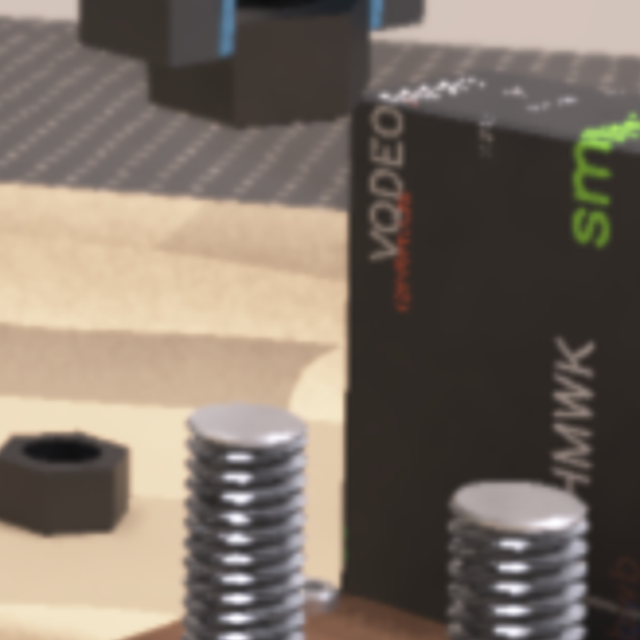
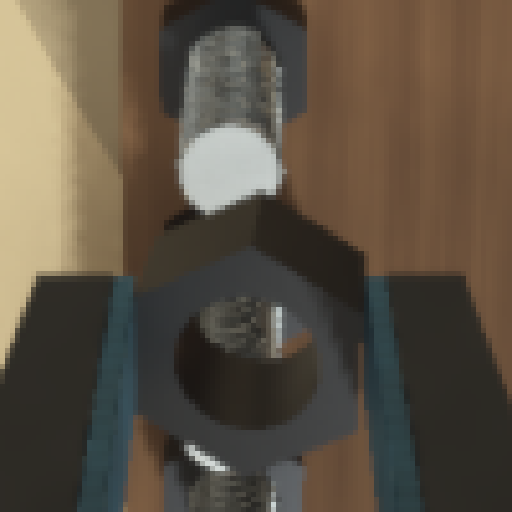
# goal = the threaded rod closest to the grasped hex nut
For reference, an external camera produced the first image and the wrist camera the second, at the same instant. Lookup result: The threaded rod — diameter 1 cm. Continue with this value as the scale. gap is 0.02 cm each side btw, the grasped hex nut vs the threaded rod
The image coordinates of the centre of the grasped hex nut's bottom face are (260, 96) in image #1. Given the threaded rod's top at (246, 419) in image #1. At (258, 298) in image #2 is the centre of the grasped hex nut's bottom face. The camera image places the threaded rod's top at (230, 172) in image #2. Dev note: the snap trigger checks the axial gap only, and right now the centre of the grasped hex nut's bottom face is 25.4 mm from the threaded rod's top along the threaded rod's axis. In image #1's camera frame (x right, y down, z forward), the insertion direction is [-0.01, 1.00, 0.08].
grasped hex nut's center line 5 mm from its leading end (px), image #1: (259, 35)
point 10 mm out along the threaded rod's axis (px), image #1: (249, 295)
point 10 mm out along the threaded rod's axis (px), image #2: (228, 222)
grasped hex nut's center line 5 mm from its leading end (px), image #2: (251, 336)
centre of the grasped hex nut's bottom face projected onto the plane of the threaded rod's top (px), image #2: (257, 158)
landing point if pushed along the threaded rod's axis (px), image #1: (254, 410)

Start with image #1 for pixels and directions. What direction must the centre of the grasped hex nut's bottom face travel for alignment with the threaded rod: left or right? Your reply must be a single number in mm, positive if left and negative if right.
0.6

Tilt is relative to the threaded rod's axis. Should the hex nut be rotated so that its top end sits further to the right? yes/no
yes

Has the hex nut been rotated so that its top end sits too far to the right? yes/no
no

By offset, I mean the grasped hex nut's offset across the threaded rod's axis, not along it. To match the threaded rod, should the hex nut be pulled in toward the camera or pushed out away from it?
Pulled in

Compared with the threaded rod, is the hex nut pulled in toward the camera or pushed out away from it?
Pushed out

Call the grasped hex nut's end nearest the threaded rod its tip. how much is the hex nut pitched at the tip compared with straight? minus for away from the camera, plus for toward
-6°

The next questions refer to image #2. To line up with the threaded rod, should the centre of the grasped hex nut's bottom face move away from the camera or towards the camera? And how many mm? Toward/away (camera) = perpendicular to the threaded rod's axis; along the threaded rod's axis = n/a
away, 1.4 mm

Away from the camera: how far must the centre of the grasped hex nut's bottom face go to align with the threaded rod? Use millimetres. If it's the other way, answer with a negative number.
1.4
